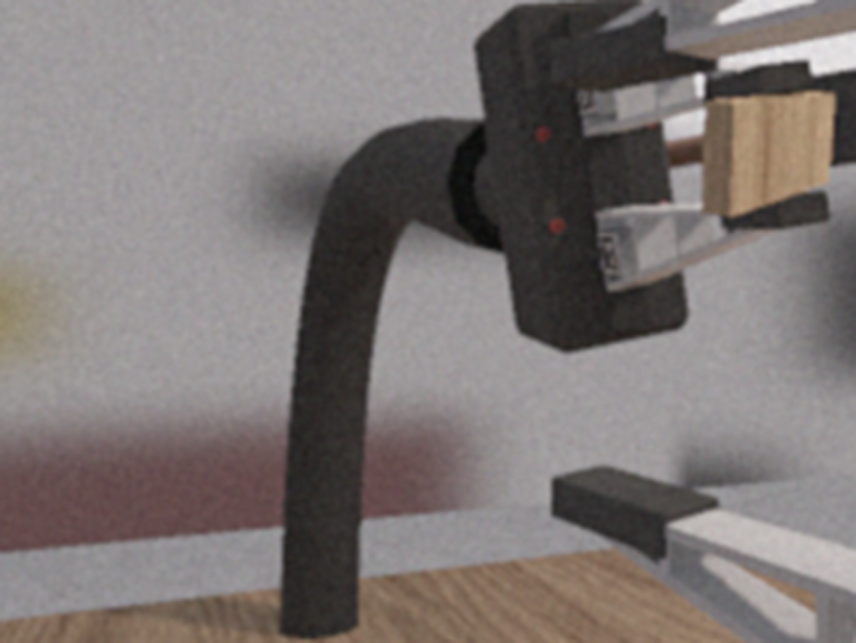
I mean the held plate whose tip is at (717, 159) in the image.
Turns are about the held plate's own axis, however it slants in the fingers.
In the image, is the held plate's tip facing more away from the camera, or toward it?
toward
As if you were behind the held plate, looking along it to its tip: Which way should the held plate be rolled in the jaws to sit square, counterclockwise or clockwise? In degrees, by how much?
11 deg clockwise
